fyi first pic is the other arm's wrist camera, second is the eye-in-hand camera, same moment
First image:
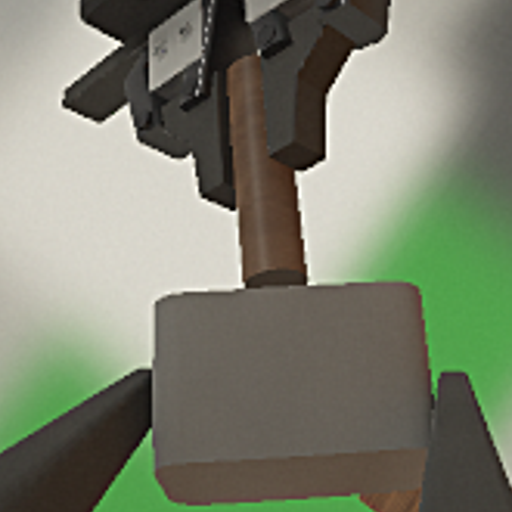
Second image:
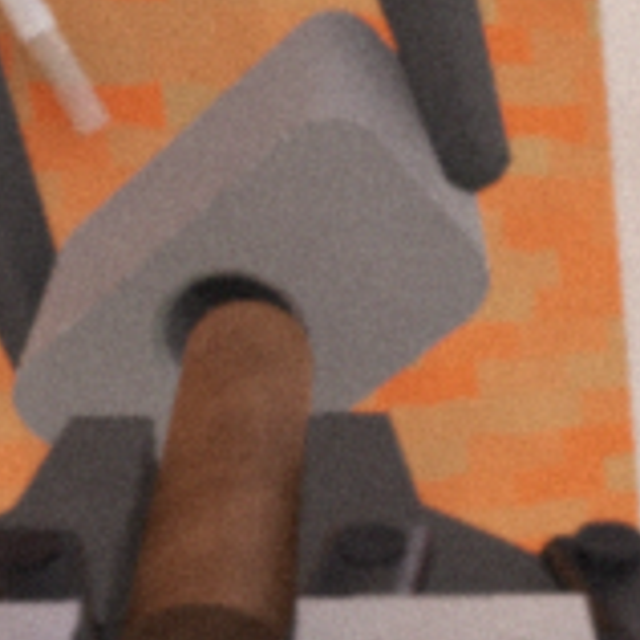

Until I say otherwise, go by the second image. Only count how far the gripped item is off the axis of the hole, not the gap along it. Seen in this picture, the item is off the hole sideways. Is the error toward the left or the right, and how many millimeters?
Toward the right, 2.0 mm
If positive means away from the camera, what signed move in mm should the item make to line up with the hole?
+2.2 mm
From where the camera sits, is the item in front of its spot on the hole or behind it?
in front
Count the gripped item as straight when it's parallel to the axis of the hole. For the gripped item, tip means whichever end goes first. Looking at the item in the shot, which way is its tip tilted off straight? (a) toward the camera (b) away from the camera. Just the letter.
b
